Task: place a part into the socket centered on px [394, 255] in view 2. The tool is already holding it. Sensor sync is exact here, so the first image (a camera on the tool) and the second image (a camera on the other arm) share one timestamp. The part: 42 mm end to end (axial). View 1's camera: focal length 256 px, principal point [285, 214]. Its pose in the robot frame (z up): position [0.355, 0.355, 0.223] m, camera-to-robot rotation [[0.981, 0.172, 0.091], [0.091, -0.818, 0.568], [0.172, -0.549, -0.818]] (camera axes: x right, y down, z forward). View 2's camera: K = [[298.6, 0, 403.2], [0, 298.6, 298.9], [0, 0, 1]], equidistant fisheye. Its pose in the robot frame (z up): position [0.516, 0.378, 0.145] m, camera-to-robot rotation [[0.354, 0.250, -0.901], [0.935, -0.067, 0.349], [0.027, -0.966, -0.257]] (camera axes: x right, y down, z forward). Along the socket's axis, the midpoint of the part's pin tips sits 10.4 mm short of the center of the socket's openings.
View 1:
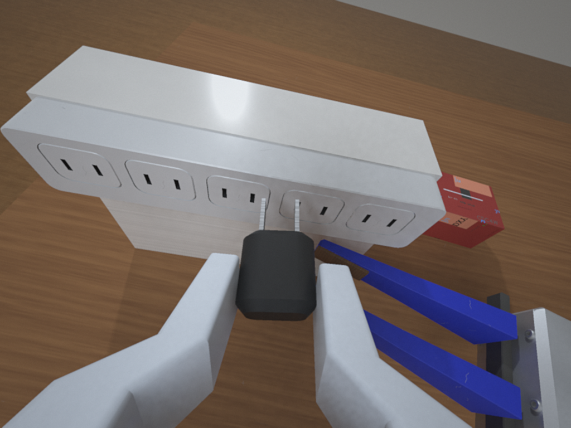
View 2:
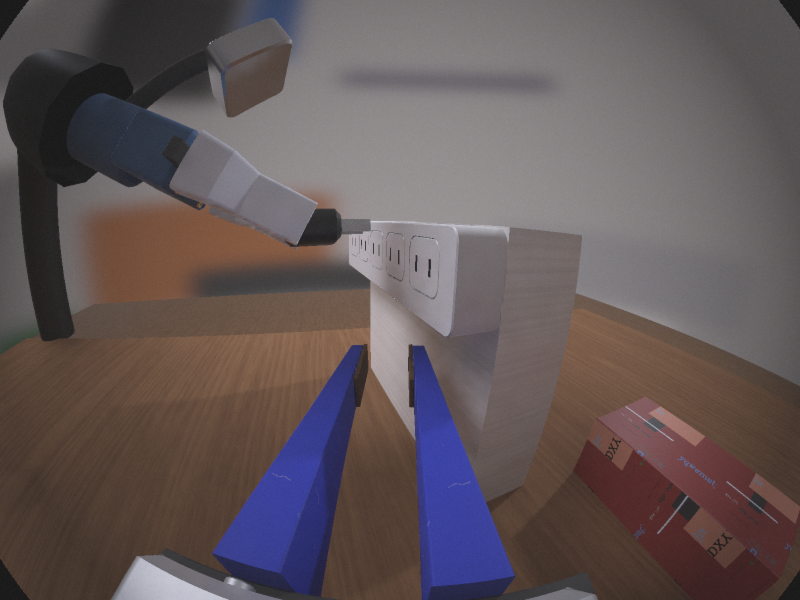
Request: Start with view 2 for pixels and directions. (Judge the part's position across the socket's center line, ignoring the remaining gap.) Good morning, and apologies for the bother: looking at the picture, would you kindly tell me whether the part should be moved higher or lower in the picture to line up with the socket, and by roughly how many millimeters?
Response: Lower, by 15.0 mm

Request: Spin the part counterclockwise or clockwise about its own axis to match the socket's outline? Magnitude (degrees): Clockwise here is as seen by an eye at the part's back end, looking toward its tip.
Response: clockwise, 8°

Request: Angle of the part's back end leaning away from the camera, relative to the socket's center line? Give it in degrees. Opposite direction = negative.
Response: -4

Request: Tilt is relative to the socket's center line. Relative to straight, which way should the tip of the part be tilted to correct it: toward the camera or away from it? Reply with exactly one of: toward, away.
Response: toward

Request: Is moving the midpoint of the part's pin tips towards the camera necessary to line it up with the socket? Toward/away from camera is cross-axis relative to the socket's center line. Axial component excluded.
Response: yes

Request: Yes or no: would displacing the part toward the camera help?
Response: Yes
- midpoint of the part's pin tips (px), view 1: [280, 203]
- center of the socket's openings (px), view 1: [310, 208]
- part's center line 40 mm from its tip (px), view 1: [276, 308]
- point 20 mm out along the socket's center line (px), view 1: [308, 246]
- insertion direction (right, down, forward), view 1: [0.09, -0.82, 0.57]
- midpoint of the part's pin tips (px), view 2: [366, 226]
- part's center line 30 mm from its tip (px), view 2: [309, 228]
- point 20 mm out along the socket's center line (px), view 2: [354, 256]
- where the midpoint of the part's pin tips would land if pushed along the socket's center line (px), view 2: [385, 226]
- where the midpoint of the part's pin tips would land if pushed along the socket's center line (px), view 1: [282, 183]
